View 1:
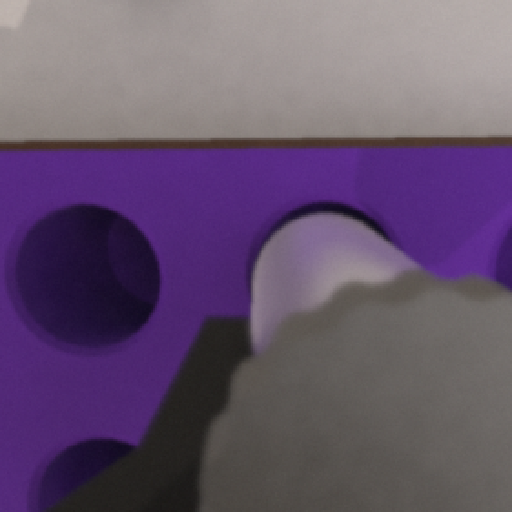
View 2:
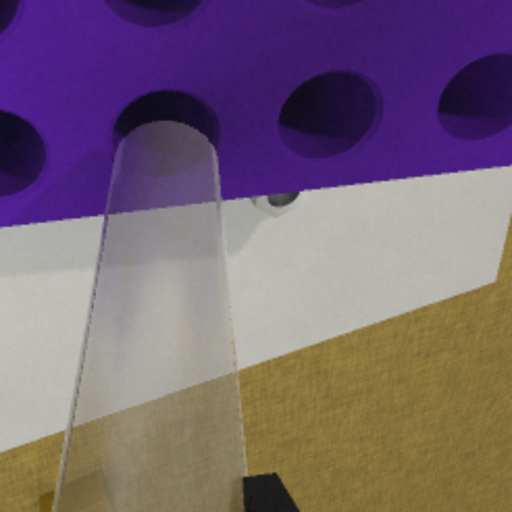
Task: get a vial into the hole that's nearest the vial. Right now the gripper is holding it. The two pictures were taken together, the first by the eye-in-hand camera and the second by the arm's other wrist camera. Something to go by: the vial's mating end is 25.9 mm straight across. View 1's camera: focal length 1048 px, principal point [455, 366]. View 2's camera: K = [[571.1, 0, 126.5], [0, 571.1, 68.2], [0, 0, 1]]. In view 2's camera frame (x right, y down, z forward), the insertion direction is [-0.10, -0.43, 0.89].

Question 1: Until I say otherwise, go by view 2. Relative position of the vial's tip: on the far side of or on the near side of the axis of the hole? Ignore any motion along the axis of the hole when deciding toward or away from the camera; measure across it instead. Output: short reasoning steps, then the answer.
Tip at [166, 162], hole at [163, 138]
Gap along the axis ≈ 11.5 mm
Pushed straight in, it lands at [159, 137]
Its miss has a component of 2.2 px to the near side
Scale that way ≈ 3.08 px/mm
Offset = 2.2 / 3.08 = 0.7 mm
Final answer: Near side

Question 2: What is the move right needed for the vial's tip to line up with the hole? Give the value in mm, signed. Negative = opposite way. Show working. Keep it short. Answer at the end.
Tip at [166, 162], hole at [163, 138]
Gap along the axis ≈ 11.5 mm
Pushed straight in, it lands at [159, 137]
Its miss has a component of 4.3 px left
Scale that way ≈ 3.69 px/mm
Offset = 4.3 / 3.69 = 1.2 mm
Final answer: 1.2

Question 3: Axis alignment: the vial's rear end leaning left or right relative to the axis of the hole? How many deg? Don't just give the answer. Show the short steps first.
Tip at [166, 162]
50 mm back along its center line: [159, 331]
If it were straight, that would be at [211, 328]
The difference has a component of 51.5 px left
At about 5.71 px/mm, that's 51.5 / 5.71 = 9.0 mm
Its rear end leans asin(9.0 / 50) = 10° that way, so its tip points right
Final answer: Left, 10 deg
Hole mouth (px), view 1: [326, 275]
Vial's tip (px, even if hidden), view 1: [326, 285]
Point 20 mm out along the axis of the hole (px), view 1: [312, 289]
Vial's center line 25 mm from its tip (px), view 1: [336, 306]
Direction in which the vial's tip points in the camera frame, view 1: [-0.18, -0.20, 0.96]
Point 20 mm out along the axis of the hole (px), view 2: [177, 184]
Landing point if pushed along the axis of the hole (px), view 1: [333, 277]

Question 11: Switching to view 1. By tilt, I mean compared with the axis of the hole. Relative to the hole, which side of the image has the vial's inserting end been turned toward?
Left

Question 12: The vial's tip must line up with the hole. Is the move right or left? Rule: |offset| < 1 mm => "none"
Left

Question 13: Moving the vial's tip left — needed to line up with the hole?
Yes

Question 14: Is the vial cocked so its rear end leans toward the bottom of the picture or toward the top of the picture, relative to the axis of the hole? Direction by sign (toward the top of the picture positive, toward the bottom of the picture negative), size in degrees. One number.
0
